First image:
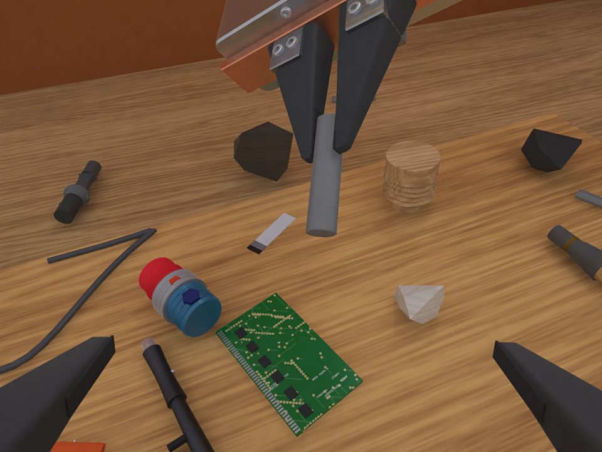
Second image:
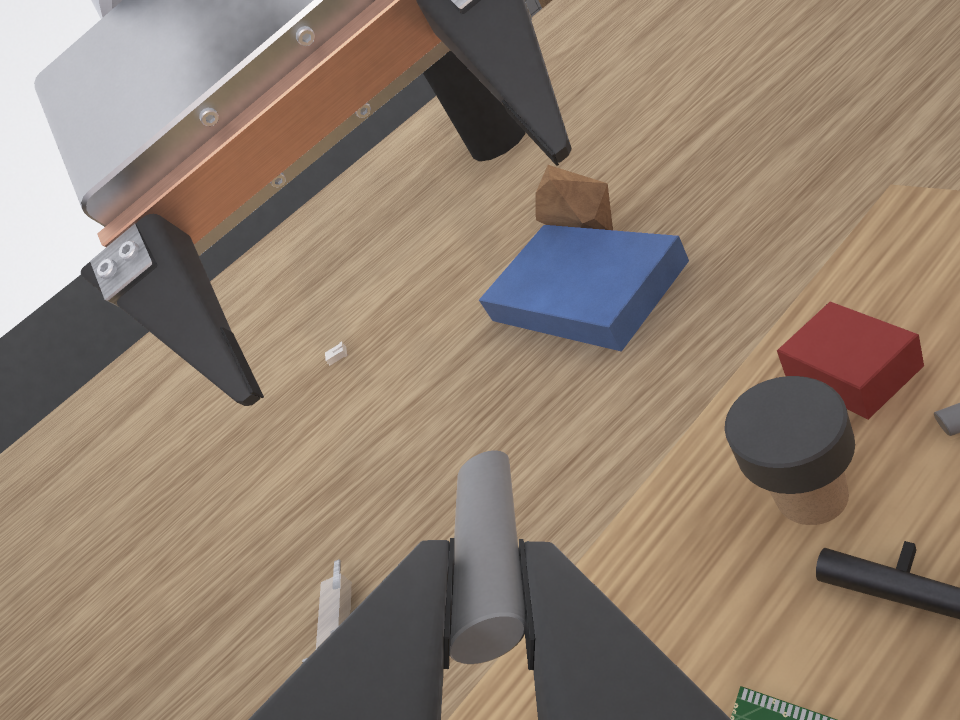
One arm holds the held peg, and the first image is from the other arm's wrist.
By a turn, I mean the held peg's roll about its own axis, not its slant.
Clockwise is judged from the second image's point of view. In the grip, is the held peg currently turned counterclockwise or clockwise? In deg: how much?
counterclockwise, 31.5°

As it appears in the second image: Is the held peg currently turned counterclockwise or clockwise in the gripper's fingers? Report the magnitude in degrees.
counterclockwise, 31.5°

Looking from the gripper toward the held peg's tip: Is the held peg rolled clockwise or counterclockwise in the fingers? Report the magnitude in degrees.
counterclockwise, 31.5°
